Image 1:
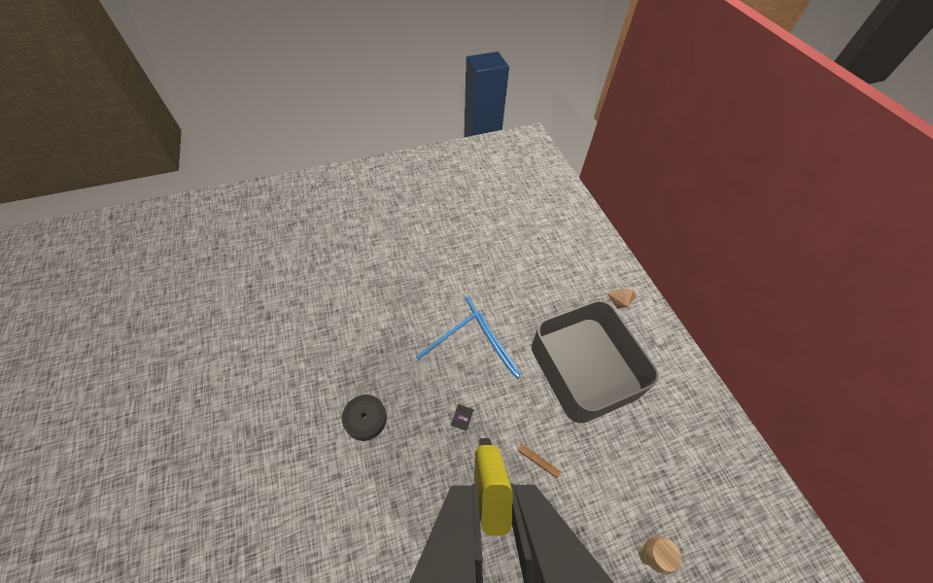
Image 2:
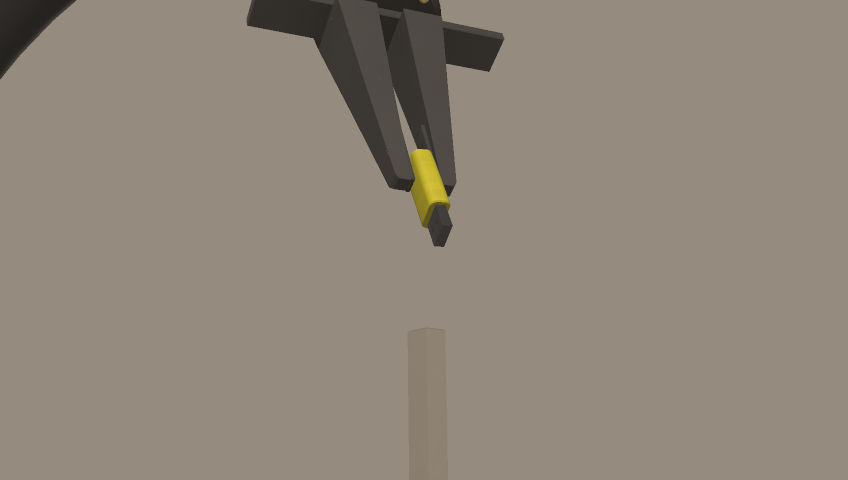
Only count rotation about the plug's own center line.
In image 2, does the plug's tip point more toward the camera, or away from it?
Toward

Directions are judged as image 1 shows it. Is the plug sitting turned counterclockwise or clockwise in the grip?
Clockwise
